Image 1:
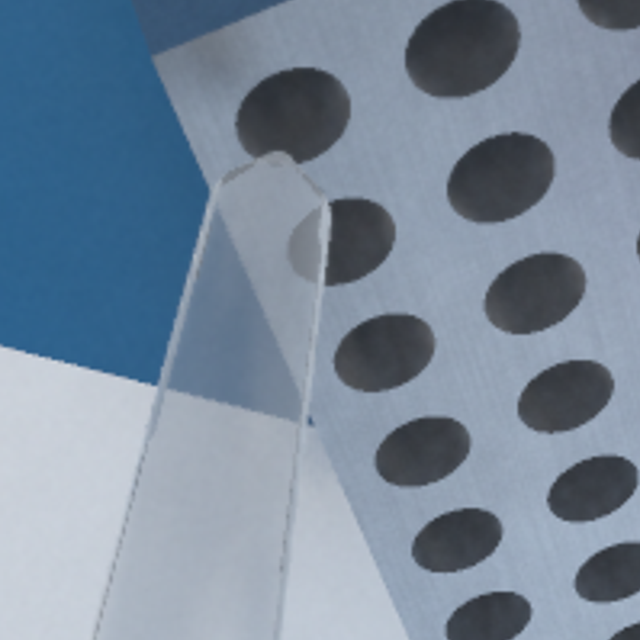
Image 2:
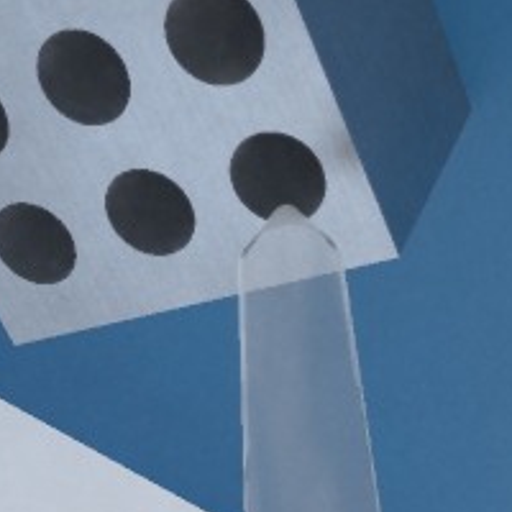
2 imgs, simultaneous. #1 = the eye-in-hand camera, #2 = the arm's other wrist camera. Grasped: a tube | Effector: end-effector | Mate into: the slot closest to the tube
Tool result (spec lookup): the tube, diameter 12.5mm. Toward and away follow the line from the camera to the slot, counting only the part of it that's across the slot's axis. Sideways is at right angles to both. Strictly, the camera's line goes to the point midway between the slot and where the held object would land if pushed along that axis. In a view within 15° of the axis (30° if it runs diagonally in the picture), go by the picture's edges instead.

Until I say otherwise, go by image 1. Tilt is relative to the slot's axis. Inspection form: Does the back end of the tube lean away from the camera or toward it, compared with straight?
The back end leans 16° toward the camera.
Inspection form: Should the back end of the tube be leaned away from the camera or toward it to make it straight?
The back end should be leaned 16° away from the camera.
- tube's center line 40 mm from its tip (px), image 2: (306, 441)
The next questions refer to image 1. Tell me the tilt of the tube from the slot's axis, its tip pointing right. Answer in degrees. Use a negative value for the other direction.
16
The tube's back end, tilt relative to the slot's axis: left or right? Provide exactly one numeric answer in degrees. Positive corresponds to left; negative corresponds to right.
16
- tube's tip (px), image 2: (286, 215)
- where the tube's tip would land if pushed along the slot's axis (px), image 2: (307, 185)
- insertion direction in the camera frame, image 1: [-0.15, -0.51, 0.85]
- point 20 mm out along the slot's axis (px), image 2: (223, 248)
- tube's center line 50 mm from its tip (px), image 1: (219, 466)
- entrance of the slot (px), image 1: (293, 117)
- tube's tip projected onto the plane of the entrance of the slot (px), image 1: (258, 117)
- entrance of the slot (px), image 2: (277, 178)
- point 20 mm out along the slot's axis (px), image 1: (345, 227)
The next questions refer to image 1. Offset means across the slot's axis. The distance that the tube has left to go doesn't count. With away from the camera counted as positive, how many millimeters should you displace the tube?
2 mm
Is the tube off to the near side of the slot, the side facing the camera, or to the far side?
near
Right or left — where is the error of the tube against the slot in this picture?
Left
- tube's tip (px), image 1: (278, 163)
